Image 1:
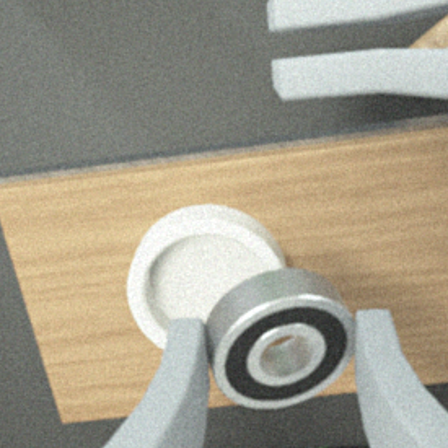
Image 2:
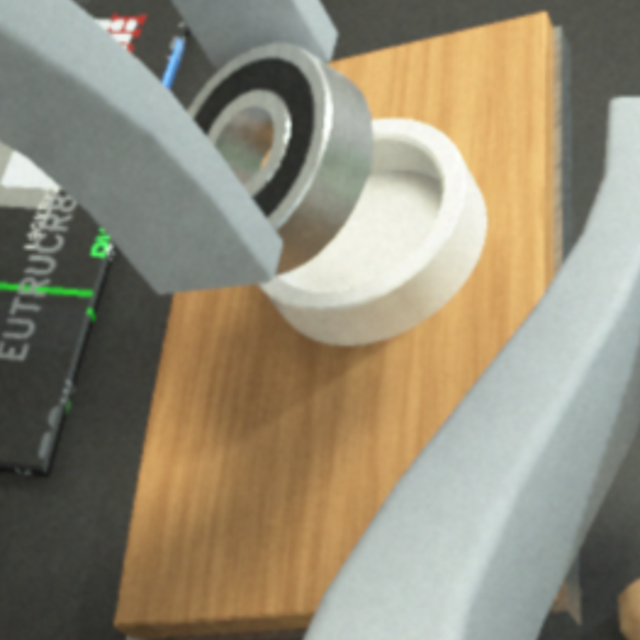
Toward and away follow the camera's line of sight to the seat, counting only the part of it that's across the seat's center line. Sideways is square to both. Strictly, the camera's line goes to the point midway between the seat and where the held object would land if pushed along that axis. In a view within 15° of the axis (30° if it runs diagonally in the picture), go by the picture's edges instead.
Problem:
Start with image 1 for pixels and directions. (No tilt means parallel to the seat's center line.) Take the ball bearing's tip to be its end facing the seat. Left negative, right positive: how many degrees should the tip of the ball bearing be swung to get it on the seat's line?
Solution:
17°
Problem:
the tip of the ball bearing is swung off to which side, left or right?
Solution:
left
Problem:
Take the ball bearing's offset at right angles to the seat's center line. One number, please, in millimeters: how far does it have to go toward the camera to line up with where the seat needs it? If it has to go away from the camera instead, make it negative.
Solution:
-7.1 mm
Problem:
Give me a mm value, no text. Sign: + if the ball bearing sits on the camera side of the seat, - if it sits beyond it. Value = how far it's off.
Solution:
7.1
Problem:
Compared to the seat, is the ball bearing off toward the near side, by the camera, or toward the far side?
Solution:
Toward the near side, 7.1 mm.
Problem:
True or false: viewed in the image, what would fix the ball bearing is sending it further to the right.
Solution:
False
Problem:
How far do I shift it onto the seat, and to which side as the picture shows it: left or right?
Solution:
14.3 mm to the left
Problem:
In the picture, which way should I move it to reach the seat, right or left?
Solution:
left
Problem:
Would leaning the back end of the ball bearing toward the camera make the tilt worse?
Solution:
No
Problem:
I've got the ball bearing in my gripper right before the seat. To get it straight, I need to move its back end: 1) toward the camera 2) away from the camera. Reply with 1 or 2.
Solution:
1
